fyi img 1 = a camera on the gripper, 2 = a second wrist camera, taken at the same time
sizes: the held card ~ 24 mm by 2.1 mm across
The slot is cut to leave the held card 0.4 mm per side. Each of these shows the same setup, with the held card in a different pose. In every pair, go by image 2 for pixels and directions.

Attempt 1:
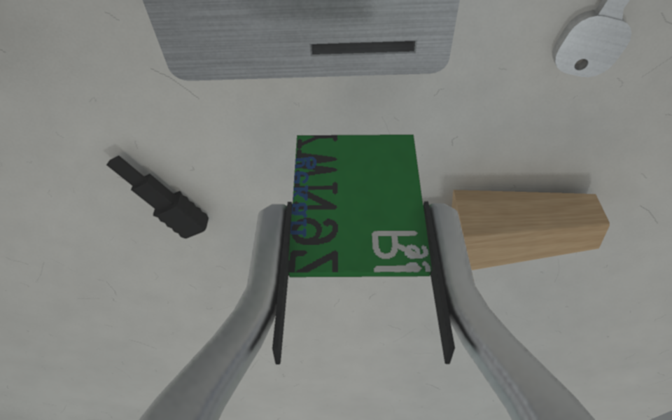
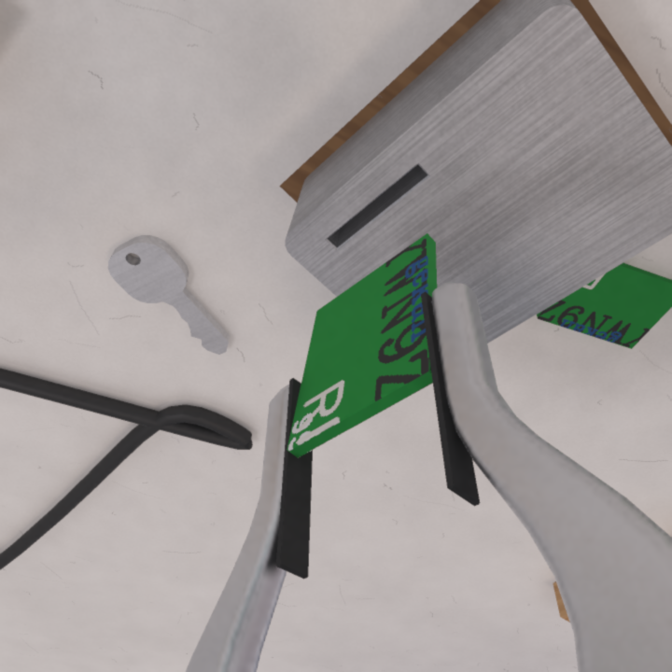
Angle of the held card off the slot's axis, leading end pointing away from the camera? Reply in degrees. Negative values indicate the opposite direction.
0

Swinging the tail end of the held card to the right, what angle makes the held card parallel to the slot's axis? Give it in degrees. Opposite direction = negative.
0

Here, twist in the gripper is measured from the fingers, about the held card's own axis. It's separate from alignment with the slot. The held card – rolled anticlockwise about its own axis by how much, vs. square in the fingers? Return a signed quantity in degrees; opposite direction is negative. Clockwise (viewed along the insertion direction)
0

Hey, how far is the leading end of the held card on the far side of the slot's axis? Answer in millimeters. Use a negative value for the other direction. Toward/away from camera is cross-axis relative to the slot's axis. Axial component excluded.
-2.6
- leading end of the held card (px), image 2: x=373, y=277
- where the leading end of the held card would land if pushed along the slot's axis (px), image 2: x=381, y=197

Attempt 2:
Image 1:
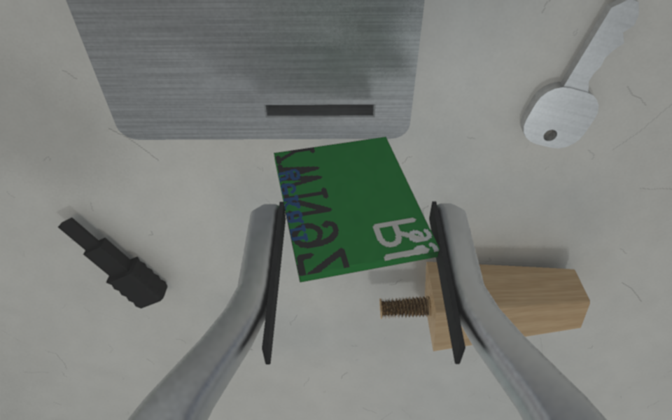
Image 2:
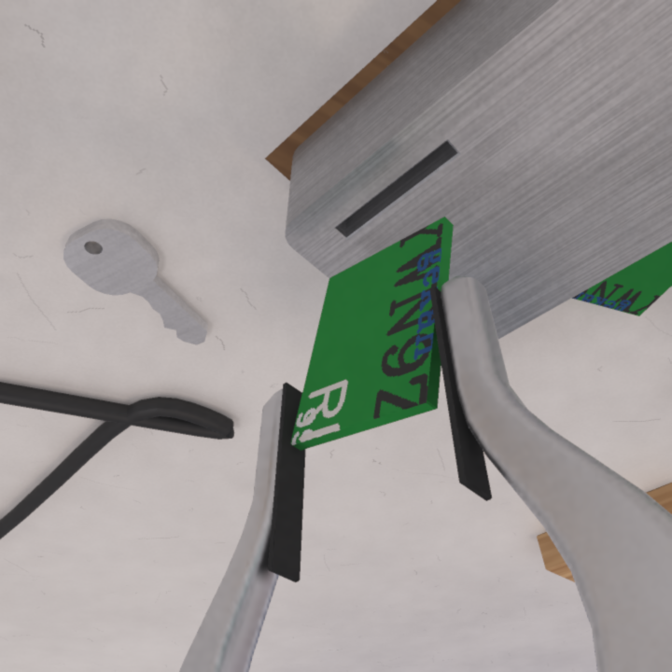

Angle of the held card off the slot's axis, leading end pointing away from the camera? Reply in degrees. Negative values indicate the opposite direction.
-7

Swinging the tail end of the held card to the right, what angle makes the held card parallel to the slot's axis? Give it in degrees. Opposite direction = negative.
11

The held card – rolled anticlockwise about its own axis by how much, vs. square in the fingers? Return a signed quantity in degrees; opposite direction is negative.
0

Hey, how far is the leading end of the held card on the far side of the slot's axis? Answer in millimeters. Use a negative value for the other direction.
1.8
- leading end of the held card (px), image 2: x=387, y=252
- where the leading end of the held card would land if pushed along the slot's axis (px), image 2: x=383, y=203

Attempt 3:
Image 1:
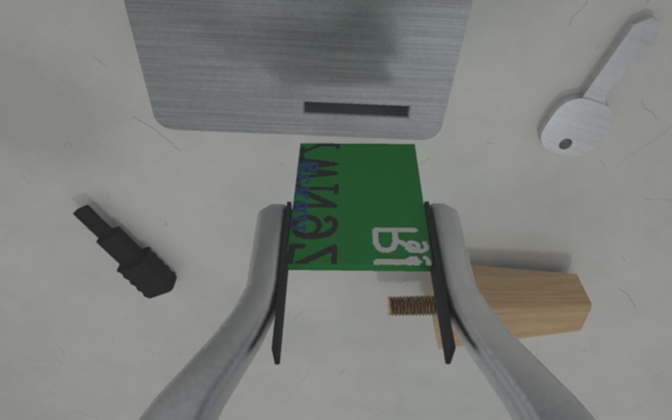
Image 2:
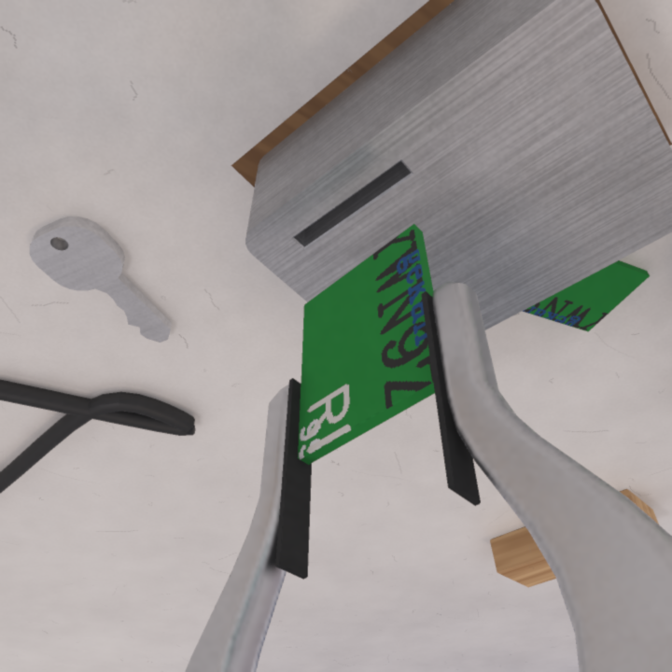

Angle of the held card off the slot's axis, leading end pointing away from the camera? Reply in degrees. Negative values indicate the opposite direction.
1

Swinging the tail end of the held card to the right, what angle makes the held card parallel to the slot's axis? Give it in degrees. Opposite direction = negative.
-1

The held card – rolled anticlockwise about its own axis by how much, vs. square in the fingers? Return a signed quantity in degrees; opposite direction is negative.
0

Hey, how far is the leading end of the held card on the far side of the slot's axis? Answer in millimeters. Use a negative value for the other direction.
1.2
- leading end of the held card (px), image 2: x=360, y=269
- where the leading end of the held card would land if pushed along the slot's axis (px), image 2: x=358, y=212

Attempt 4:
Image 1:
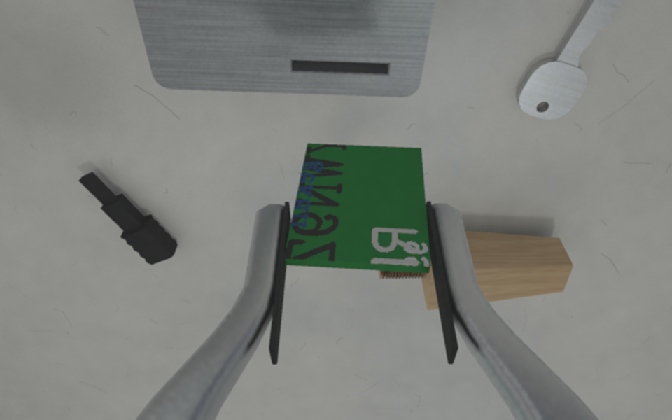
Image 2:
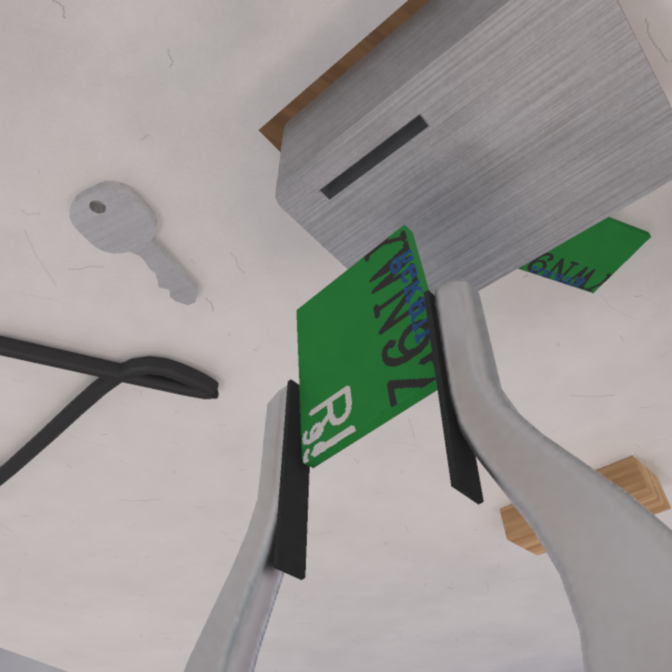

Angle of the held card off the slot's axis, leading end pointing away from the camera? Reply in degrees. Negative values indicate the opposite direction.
1

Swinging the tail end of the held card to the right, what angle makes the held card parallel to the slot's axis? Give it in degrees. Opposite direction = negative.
-4

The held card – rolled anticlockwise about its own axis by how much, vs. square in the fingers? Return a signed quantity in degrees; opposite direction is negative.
0

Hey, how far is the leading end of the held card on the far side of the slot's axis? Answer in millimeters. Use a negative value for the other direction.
2.2
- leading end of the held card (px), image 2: x=351, y=272
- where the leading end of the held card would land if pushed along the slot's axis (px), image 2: x=349, y=171

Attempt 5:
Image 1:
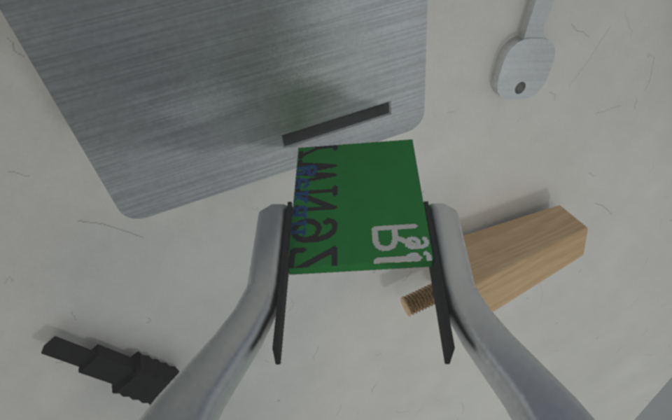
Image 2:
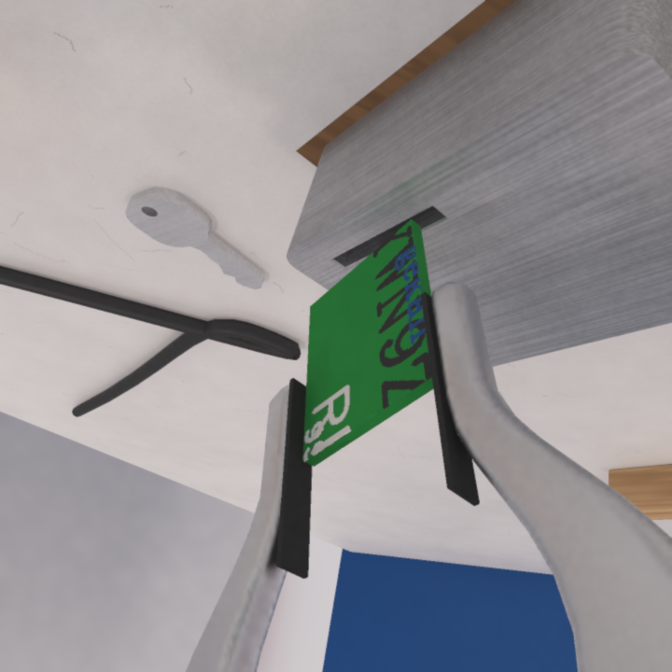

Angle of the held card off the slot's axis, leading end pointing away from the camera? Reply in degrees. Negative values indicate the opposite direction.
19

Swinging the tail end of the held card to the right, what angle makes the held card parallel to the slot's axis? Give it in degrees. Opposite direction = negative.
-11

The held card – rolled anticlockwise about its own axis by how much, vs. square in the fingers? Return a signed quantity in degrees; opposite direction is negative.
5

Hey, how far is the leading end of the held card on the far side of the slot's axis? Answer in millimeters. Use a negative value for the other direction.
-0.1
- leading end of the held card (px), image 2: x=362, y=267
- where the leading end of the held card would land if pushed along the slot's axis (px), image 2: x=371, y=236

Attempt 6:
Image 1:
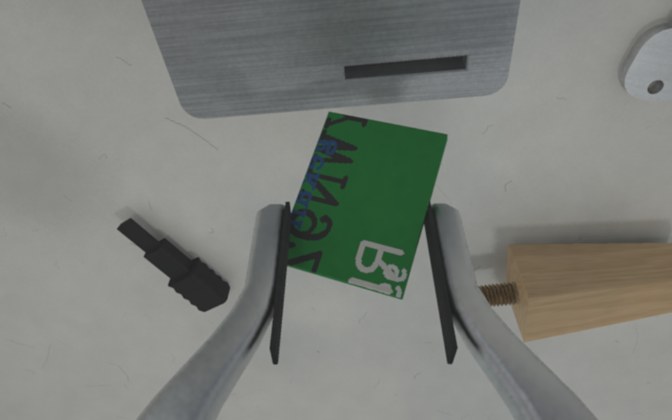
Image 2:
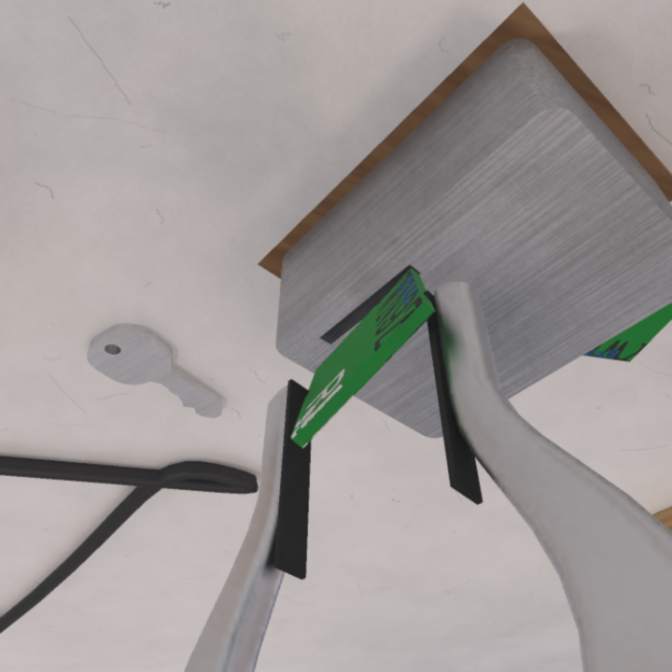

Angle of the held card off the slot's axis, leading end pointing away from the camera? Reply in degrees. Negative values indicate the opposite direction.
33

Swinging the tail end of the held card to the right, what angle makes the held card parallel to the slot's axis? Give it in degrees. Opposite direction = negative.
2

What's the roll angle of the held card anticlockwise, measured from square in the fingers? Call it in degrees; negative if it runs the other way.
10

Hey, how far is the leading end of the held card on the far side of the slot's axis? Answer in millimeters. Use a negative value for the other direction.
-7.1
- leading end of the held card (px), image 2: x=366, y=323
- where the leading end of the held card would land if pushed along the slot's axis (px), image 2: x=364, y=280
